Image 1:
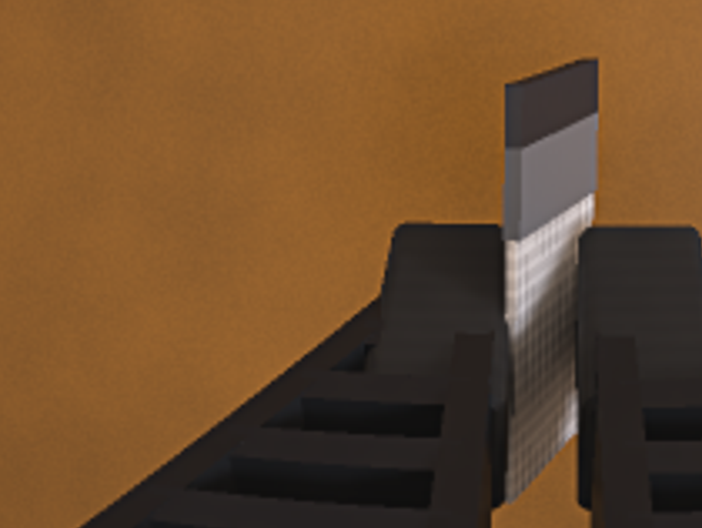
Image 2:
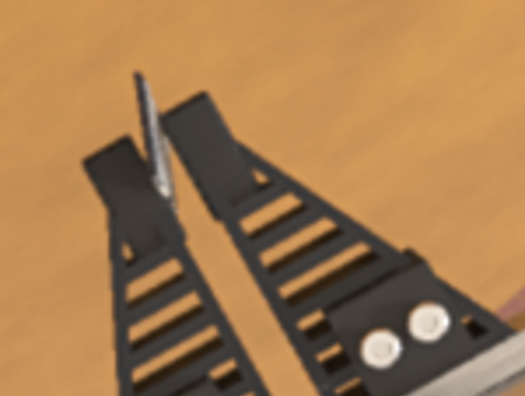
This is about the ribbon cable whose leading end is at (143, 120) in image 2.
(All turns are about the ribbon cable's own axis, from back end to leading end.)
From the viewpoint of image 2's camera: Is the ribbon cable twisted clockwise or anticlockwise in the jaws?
Clockwise
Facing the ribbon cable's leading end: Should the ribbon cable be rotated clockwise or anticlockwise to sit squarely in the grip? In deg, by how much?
Anticlockwise, 20°
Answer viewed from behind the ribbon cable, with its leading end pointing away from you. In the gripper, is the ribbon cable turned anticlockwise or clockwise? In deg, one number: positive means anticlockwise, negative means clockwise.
20
